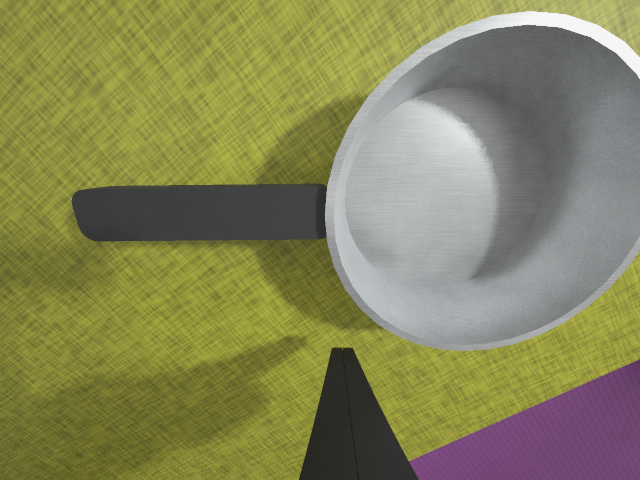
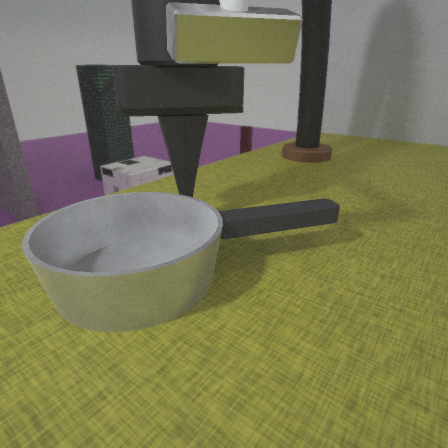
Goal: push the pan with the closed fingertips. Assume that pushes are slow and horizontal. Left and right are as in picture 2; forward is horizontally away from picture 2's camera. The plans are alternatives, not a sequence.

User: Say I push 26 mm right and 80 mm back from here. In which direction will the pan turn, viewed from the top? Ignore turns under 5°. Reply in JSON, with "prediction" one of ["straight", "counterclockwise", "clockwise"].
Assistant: {"prediction": "clockwise"}

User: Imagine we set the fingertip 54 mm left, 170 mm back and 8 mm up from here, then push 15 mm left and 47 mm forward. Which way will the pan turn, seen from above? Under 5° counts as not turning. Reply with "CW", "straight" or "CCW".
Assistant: CW

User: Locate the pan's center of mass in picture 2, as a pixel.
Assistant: (145, 256)

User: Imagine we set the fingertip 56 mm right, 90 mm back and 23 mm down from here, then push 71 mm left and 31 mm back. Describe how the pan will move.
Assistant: It slides, and turns clockwise by about 30° (seen from above).

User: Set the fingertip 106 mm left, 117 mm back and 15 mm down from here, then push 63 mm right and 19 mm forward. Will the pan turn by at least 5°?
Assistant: No

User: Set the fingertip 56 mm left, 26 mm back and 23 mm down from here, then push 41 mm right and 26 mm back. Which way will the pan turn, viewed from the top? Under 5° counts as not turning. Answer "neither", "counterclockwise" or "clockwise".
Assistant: clockwise

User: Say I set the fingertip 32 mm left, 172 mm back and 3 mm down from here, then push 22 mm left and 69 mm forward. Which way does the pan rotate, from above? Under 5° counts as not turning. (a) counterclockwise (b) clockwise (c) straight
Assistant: b

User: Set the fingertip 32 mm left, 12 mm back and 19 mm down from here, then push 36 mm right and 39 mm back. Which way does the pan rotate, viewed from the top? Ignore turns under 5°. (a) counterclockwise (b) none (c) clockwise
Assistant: c
